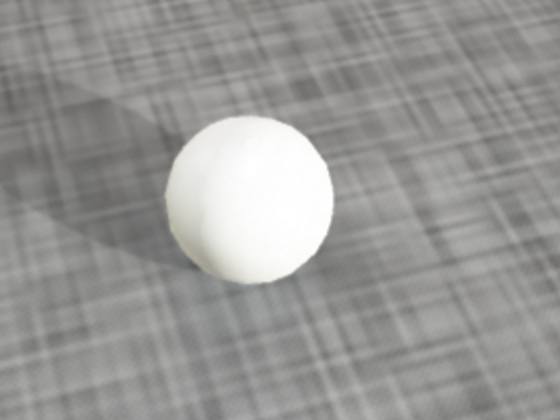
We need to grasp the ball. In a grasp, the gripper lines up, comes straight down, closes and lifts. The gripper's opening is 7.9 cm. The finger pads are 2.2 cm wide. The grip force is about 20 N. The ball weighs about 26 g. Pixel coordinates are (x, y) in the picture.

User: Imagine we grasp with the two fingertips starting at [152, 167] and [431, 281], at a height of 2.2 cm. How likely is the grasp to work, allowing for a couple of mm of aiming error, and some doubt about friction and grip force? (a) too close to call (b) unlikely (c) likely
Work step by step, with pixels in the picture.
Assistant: Way in: clear.
The fingers overlap it by 2.2 cm from their tips.
Width at the pads: 4.2 cm
Once gripped, the pads press on it head-on.
Weight: about 26 g
Center of mass: [248, 199], 0.3 cm horizontally from the middle of where it's gripped
The pads can hold that.
Answer: c
